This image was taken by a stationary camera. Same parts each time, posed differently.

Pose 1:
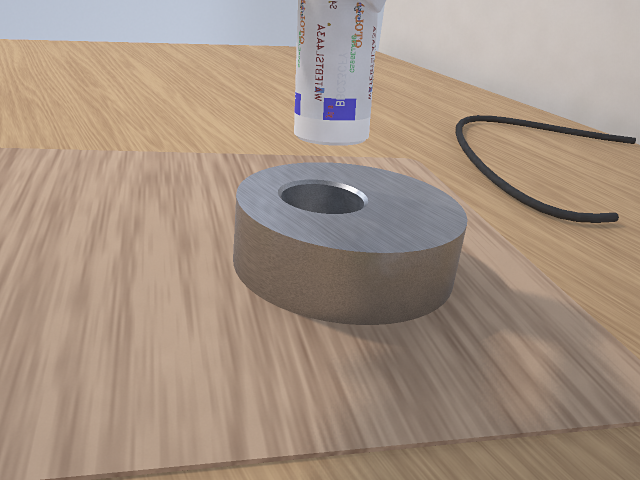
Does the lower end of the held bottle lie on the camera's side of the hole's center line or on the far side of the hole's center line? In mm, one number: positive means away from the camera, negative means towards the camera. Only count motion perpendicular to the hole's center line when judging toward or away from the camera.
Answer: 4
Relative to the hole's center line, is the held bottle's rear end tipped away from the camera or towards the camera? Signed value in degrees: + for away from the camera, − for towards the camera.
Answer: 4

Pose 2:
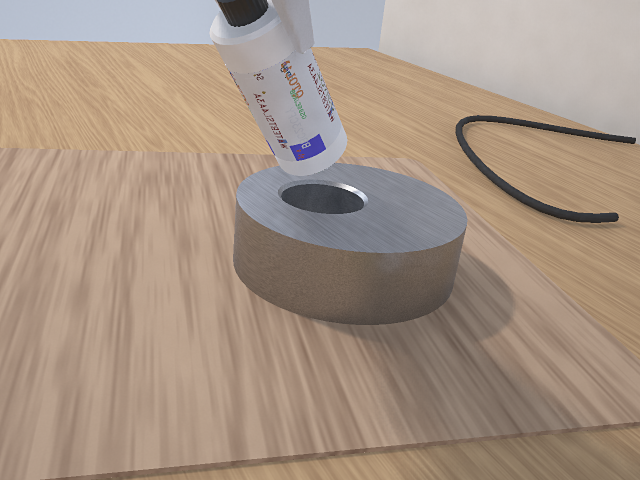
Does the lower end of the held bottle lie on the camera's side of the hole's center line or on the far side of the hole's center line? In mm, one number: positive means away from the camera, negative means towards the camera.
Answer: 8
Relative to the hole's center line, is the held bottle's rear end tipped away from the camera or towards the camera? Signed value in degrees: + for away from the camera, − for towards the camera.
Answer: -26

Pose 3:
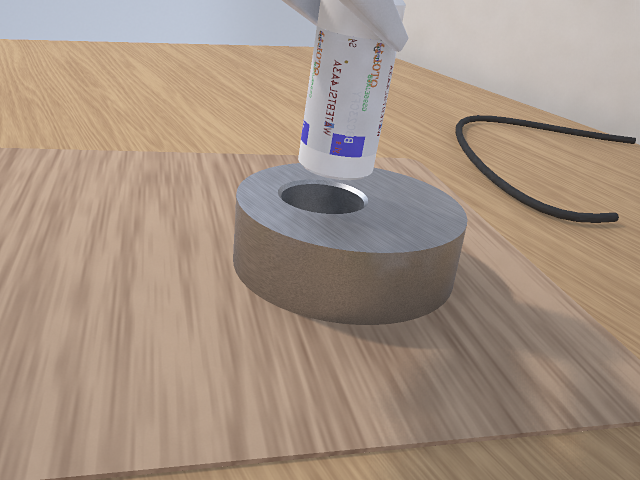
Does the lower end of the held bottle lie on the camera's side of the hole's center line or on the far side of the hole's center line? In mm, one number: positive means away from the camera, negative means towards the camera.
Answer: -6
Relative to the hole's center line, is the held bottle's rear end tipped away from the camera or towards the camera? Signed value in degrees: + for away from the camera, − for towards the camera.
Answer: -1
